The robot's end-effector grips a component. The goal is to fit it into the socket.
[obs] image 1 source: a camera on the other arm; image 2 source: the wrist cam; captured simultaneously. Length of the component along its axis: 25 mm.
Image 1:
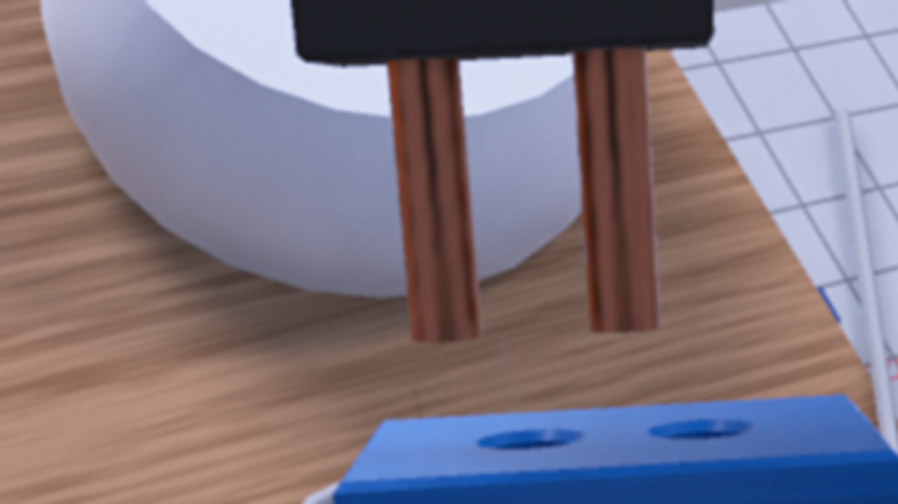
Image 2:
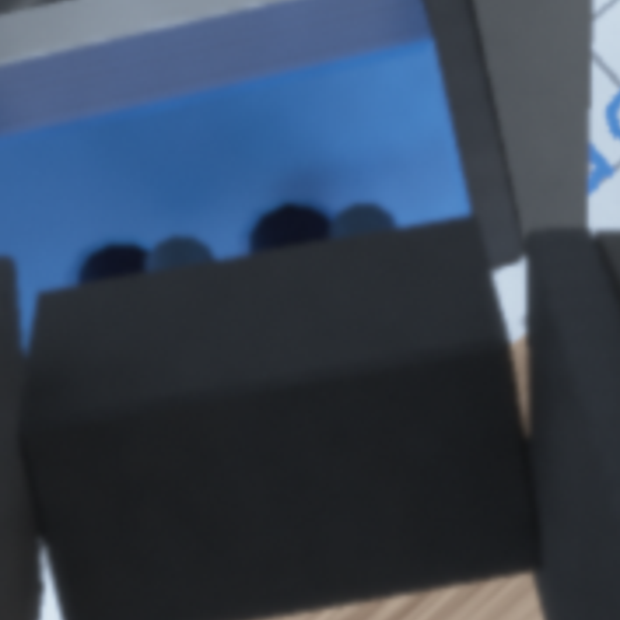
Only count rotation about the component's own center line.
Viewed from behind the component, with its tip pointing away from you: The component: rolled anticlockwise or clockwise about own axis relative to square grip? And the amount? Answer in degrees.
8 degrees anticlockwise
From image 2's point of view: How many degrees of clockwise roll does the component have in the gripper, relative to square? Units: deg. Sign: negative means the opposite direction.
-8
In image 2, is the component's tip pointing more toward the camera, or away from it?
Away
